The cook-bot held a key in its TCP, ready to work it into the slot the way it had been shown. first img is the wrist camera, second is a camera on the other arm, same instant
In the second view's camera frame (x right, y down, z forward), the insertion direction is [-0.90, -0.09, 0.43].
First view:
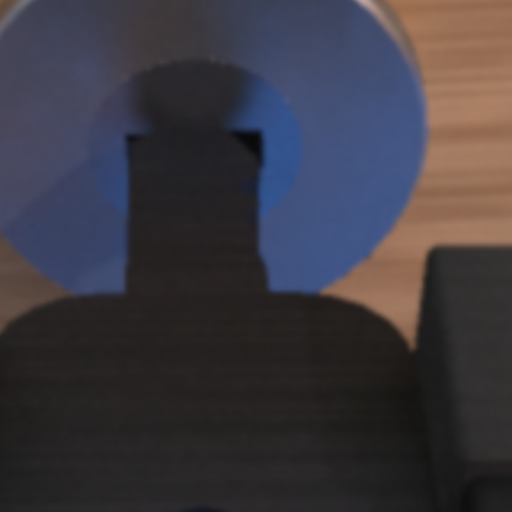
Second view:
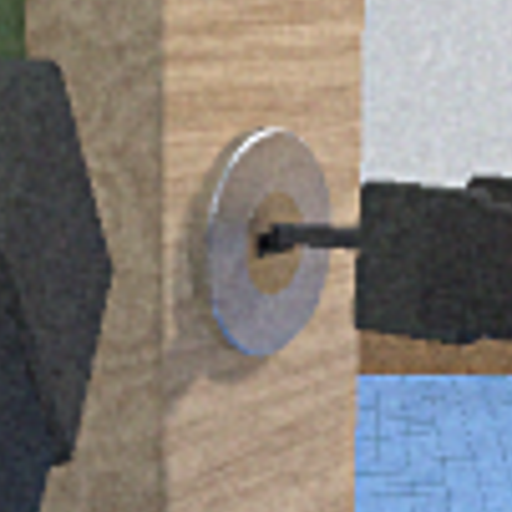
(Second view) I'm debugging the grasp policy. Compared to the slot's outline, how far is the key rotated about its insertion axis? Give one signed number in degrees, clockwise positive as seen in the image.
3°
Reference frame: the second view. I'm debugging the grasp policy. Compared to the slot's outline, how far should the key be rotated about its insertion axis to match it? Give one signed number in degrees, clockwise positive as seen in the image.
-3°
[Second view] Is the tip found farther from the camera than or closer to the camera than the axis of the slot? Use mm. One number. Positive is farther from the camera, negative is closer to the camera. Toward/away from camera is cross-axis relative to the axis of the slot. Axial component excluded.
0
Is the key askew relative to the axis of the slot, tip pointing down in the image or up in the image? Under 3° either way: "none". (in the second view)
none
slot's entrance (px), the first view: (195, 151)
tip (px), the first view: (195, 134)
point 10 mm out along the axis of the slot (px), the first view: (195, 243)
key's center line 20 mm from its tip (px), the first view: (198, 325)
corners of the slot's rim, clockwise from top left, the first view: (124, 134), (262, 128), (263, 168), (128, 174)
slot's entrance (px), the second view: (274, 243)
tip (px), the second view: (276, 232)
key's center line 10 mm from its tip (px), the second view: (338, 236)
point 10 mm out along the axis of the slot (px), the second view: (336, 249)
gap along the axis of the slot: 0 mm
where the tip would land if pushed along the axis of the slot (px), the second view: (275, 232)
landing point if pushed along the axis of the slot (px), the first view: (195, 132)
